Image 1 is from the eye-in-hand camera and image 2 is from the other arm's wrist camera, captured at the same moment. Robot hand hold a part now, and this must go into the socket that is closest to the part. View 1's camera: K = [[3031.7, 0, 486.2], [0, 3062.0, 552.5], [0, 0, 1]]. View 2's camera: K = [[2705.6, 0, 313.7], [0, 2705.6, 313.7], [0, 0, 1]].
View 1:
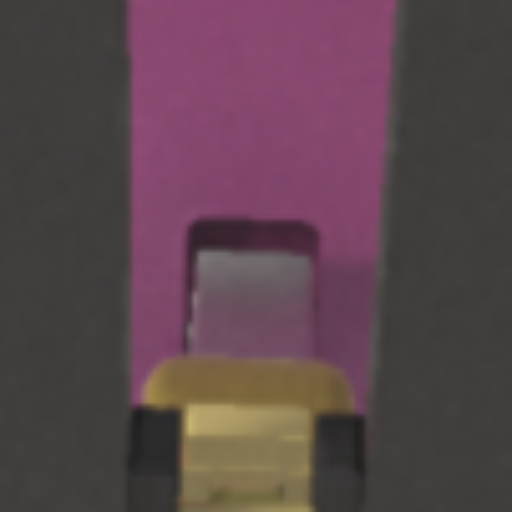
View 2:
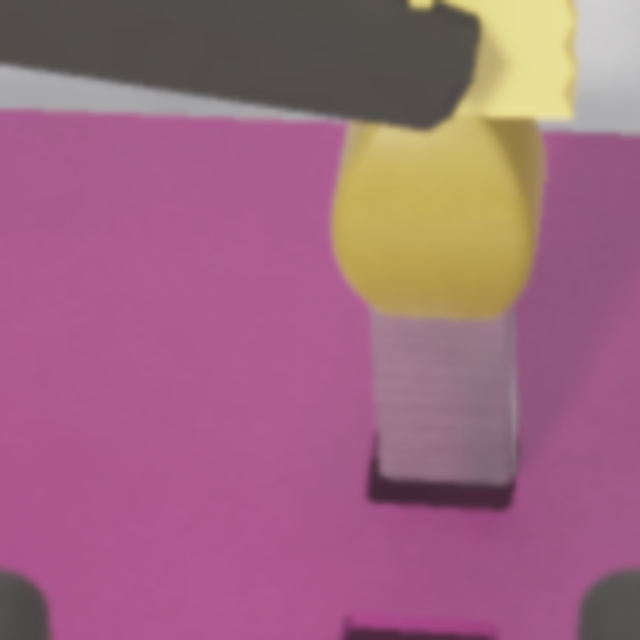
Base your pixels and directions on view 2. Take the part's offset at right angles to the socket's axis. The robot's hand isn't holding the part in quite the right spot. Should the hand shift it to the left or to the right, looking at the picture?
It should shift it to the left.
